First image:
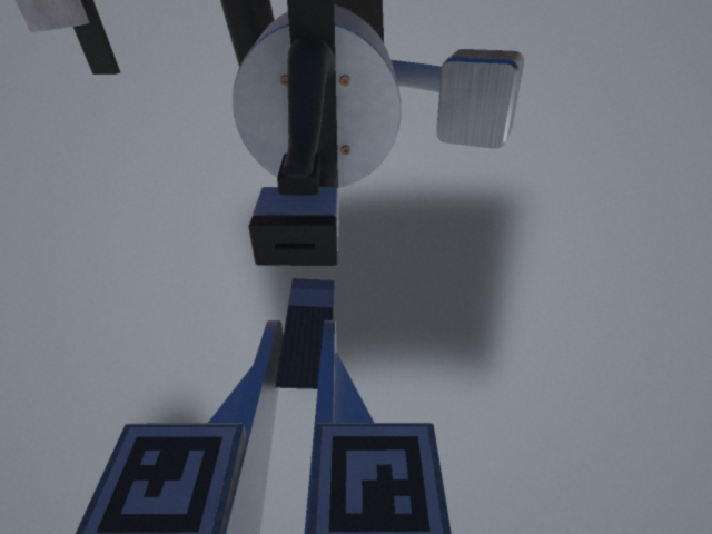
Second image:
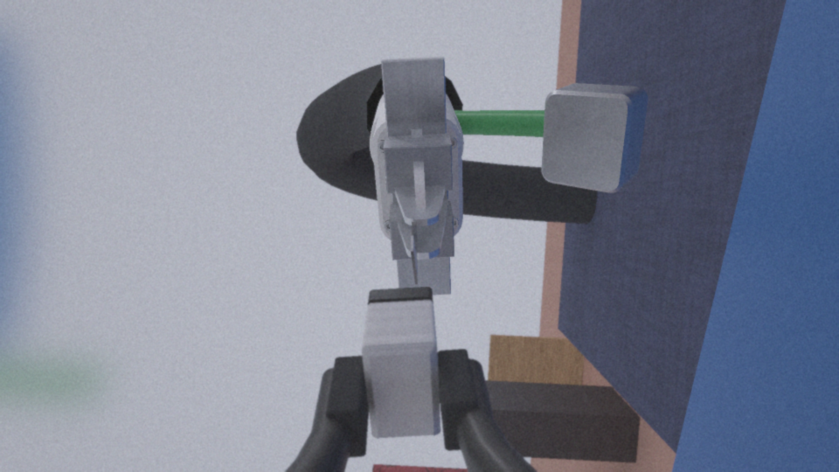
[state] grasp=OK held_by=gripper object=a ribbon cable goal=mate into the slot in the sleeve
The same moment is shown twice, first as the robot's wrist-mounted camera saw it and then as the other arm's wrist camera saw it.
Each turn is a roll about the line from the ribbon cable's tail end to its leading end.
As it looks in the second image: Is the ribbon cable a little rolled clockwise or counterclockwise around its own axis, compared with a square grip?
counterclockwise
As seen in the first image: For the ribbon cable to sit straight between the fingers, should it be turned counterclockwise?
yes
